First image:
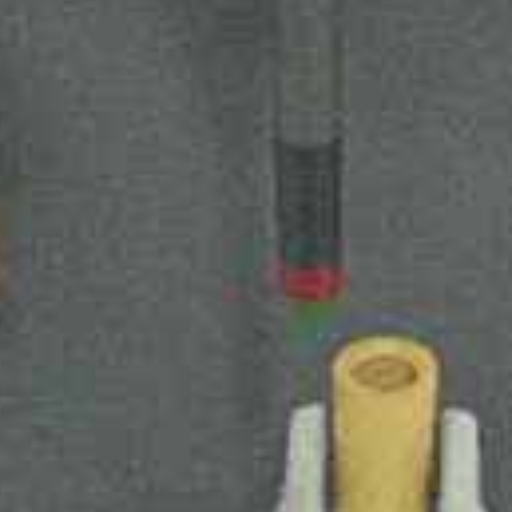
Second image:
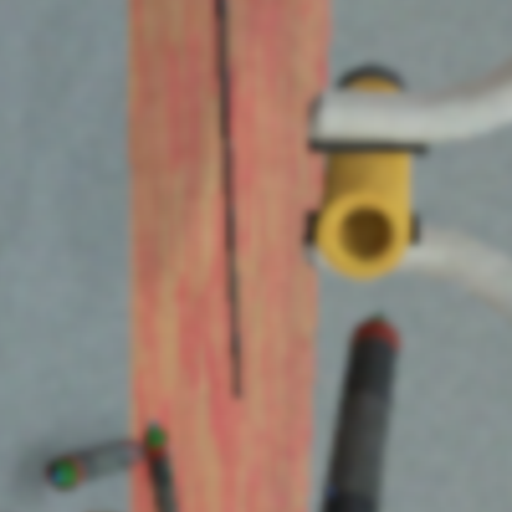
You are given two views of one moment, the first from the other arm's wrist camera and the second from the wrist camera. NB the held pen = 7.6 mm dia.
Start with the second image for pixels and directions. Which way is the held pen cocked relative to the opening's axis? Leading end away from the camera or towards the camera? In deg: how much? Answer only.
1° away
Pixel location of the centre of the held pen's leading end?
[379, 313]
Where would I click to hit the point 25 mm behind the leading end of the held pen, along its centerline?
[366, 398]
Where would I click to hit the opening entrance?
[363, 236]
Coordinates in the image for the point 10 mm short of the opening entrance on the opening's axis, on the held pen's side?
[361, 267]
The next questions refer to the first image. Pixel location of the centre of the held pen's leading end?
[310, 349]
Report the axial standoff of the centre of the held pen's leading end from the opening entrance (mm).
5
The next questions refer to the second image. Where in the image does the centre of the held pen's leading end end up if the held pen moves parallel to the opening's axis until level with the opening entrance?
[380, 296]
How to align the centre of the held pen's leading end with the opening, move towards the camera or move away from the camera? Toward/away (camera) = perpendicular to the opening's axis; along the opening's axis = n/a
Towards
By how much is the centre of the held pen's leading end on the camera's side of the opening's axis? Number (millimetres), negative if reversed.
-10
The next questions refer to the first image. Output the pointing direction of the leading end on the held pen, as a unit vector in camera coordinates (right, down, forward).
[-0.01, 0.75, 0.66]
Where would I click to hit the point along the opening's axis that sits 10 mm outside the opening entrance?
[387, 306]
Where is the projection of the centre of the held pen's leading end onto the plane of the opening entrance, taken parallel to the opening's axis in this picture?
[311, 381]
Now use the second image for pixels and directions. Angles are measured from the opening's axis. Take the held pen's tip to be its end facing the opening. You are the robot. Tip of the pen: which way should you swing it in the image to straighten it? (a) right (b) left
b
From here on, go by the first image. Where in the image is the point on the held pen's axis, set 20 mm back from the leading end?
[308, 208]
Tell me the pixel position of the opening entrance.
[385, 368]
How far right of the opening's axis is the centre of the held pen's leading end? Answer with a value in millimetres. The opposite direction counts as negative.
-10
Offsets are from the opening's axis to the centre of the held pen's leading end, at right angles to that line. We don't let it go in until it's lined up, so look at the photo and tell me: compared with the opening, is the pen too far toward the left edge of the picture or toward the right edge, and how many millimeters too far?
Toward the left edge, 10 mm
